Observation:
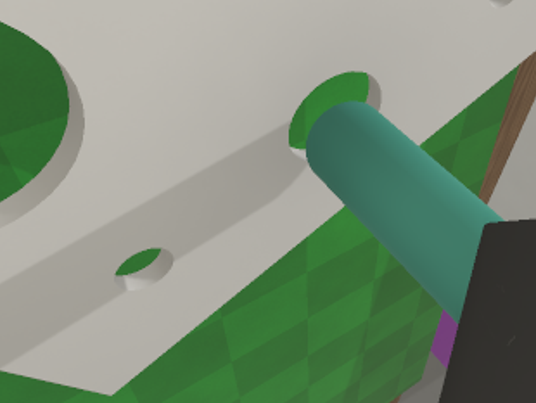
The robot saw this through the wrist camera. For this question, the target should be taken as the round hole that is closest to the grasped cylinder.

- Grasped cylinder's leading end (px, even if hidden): [345, 141]
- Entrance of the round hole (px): [336, 118]
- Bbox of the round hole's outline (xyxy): [288, 71, 381, 162]
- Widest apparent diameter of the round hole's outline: 110 px
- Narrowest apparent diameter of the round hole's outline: 69 px
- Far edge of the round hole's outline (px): [358, 141]
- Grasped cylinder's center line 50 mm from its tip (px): [463, 253]
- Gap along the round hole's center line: 5 mm
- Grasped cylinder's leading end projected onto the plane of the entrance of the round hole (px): [332, 127]
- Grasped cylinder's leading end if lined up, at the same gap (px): [350, 133]
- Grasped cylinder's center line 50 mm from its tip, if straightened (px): [481, 283]
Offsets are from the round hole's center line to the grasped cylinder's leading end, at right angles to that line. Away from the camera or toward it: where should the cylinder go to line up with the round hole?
Toward it
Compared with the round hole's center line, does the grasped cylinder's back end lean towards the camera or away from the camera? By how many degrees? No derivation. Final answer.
Towards, 18 deg
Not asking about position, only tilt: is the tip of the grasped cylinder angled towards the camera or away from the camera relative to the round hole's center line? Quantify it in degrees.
Away, 18 deg
